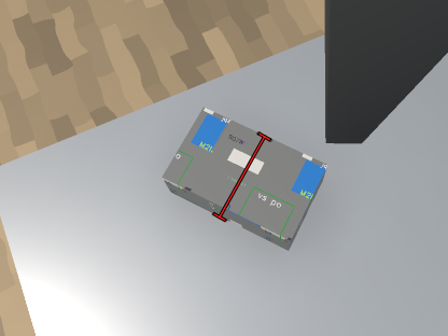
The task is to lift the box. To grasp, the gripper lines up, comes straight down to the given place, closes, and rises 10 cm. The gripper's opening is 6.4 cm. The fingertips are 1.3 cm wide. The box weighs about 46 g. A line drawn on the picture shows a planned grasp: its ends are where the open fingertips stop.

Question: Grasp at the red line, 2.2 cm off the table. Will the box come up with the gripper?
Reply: Yes
